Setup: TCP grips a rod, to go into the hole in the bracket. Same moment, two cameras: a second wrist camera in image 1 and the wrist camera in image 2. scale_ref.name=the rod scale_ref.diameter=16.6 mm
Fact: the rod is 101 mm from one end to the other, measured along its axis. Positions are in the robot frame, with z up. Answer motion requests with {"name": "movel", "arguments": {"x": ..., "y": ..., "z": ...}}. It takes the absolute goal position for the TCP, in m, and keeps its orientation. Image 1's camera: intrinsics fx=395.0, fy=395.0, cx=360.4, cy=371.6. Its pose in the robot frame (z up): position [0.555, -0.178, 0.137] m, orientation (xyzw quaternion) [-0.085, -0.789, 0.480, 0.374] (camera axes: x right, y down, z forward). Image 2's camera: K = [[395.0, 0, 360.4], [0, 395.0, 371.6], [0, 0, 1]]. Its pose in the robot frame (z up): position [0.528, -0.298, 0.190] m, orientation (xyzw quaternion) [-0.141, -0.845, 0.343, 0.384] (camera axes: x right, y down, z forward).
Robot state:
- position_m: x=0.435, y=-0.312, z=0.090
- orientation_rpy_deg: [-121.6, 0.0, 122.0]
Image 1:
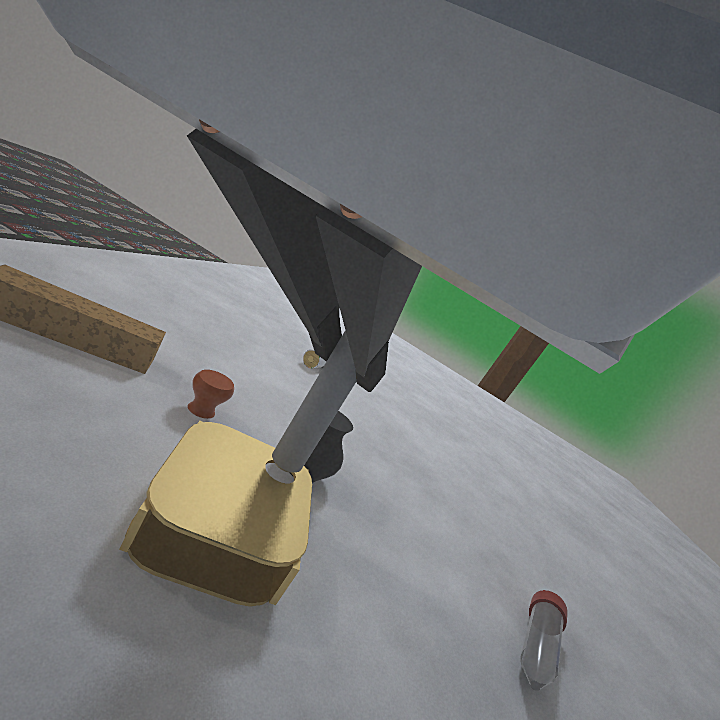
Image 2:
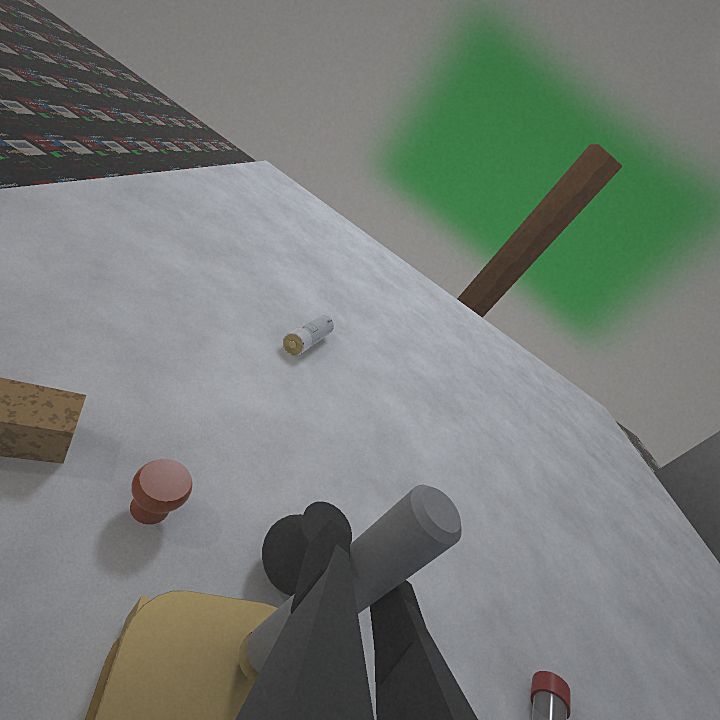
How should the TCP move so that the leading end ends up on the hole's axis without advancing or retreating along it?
{"name": "movel", "arguments": {"x": 0.435, "y": -0.312, "z": 0.090}}
